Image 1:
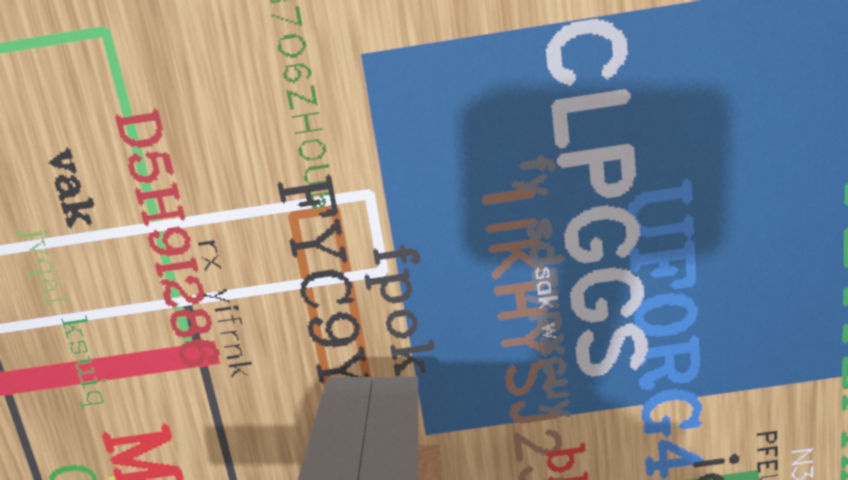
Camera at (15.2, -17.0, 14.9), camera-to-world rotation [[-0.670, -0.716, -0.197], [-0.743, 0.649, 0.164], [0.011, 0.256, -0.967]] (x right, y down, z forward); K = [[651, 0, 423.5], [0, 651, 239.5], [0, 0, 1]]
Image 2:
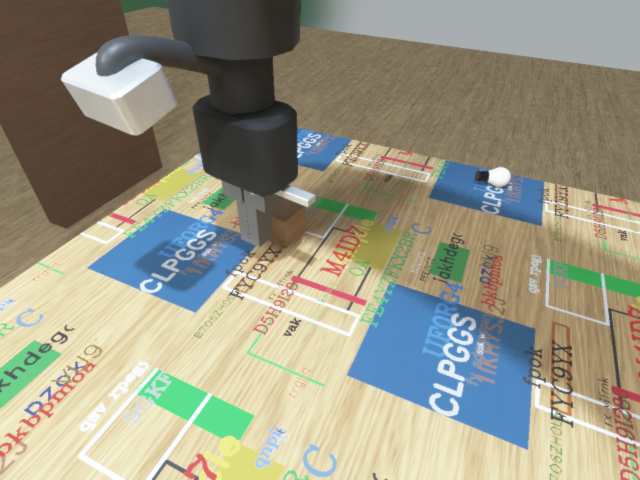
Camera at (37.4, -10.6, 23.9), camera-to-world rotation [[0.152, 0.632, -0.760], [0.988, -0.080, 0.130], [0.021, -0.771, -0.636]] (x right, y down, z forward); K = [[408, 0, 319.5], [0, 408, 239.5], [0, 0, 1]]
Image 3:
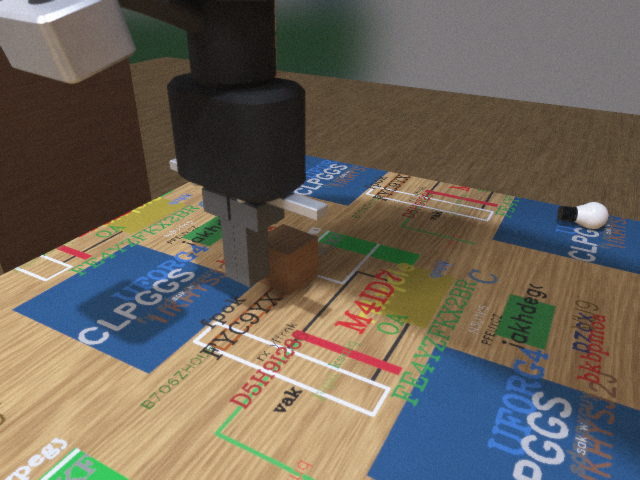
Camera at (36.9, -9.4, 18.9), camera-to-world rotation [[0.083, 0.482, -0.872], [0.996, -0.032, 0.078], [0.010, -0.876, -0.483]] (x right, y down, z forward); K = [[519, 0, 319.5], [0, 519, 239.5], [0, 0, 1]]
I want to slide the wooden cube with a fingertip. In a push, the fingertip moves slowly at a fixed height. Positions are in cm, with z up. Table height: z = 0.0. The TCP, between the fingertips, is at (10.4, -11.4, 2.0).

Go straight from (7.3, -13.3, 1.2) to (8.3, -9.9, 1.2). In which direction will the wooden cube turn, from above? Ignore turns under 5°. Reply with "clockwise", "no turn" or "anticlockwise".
anticlockwise
